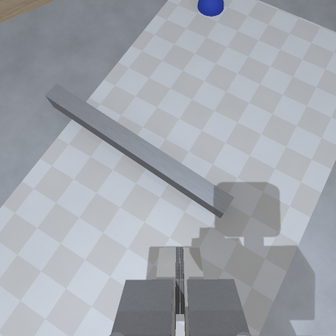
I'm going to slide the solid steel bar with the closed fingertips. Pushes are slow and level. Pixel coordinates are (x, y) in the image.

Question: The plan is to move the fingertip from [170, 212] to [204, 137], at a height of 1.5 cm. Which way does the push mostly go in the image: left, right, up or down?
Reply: up

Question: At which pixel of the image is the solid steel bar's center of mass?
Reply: [134, 147]

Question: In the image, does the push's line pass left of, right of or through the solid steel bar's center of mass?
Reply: Right of it

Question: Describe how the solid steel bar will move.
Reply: It slides, and turns counterclockwise by about 30° (seen from above).
